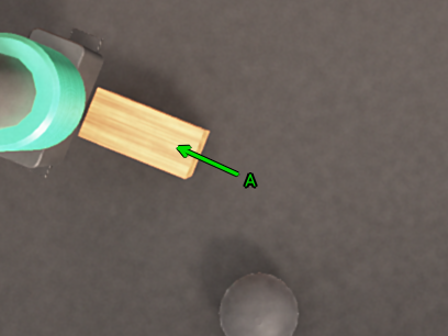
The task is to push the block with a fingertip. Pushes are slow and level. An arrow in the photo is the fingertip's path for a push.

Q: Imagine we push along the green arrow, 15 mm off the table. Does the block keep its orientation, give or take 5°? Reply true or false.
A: true

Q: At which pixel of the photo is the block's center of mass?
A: (146, 133)

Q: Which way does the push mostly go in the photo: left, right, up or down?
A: left

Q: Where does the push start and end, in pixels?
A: From (237, 174) to (179, 147)
